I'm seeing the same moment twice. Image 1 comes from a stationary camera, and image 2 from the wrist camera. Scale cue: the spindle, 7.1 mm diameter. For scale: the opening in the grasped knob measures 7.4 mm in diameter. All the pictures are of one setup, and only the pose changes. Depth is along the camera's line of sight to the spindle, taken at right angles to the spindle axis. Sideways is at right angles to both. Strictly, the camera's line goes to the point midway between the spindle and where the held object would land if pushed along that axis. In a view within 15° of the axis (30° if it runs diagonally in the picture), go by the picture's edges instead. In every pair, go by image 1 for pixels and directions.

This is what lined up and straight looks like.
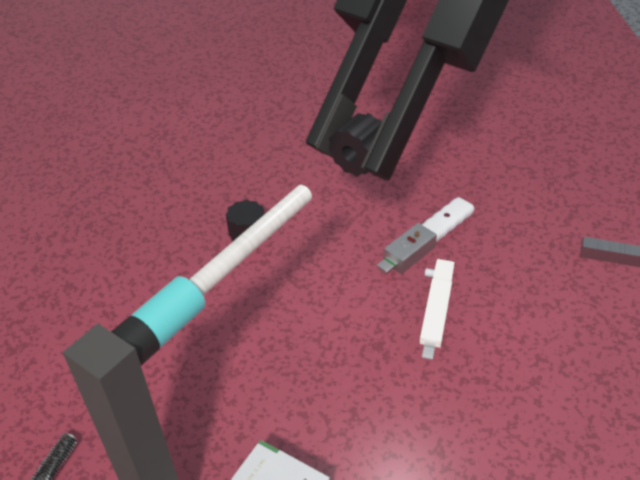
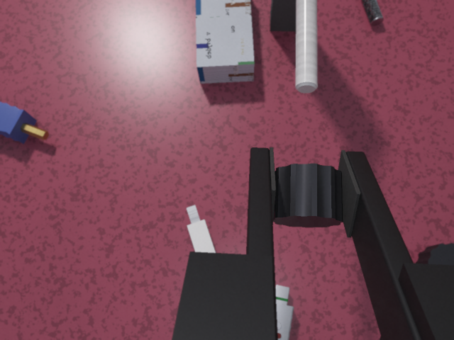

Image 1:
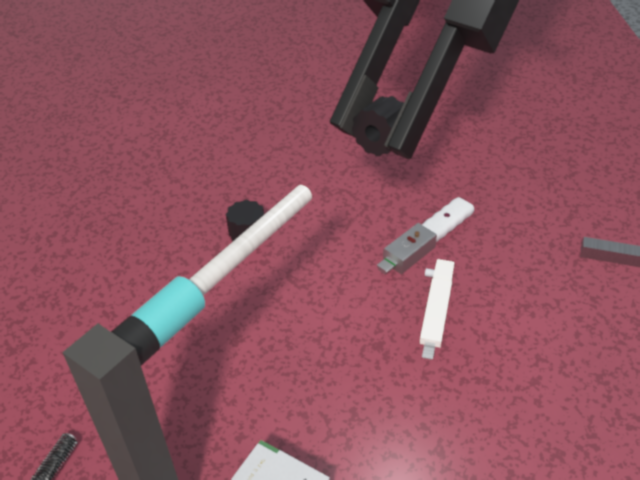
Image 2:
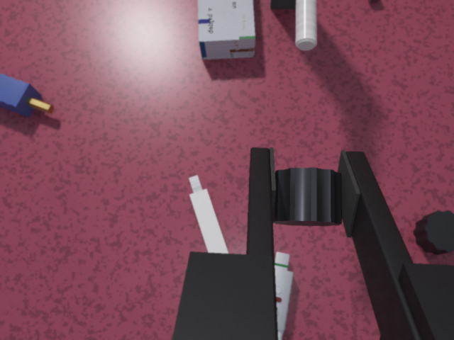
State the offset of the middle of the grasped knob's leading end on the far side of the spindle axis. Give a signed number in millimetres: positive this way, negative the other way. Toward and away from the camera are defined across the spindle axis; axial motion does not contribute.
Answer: 0
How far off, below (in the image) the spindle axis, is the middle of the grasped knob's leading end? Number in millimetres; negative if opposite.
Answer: 0
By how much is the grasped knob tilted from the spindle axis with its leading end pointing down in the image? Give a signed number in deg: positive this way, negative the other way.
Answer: -3
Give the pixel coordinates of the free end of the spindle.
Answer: [305, 192]
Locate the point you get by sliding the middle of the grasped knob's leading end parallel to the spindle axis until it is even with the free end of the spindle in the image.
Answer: [305, 191]

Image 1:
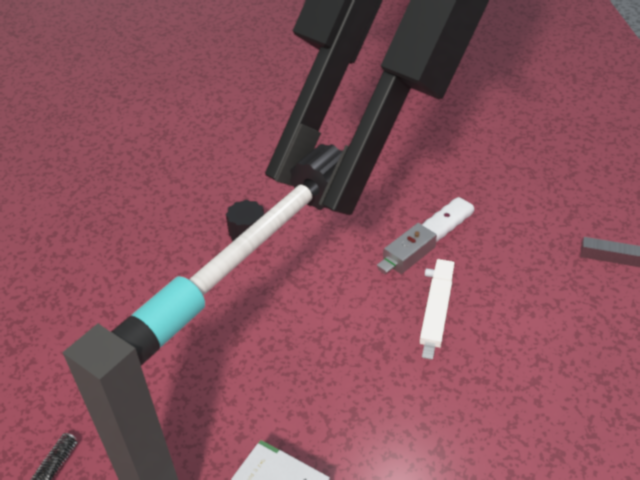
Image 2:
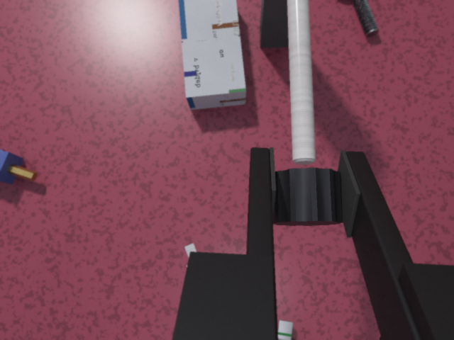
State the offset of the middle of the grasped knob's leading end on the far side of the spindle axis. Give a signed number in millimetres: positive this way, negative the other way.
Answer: 0
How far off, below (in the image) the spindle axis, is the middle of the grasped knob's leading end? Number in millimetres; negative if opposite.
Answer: 0
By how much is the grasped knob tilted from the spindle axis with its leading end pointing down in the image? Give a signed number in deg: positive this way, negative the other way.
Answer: 0
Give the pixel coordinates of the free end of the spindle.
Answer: [305, 192]
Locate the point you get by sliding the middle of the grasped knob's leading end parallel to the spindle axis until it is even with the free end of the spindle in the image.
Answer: [305, 192]

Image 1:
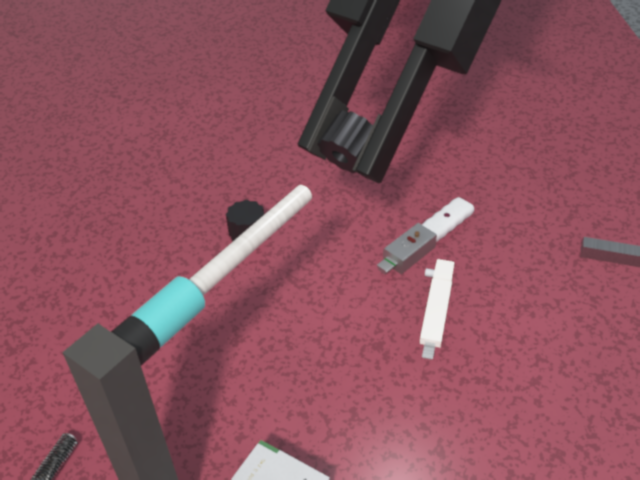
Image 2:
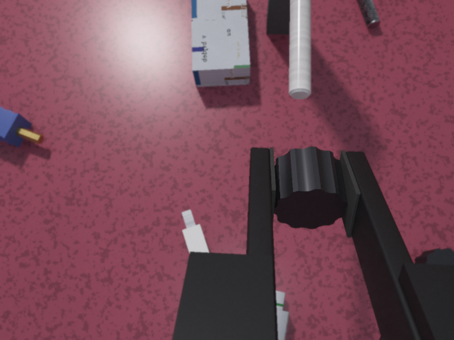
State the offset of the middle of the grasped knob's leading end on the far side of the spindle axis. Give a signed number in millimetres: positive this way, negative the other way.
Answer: 1
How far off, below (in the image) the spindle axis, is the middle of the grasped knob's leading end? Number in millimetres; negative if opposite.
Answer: -2
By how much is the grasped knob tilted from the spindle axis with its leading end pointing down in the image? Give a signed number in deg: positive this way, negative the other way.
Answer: 14
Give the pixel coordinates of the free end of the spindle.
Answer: [305, 192]
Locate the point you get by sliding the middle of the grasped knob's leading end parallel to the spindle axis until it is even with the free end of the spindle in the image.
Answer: [301, 190]
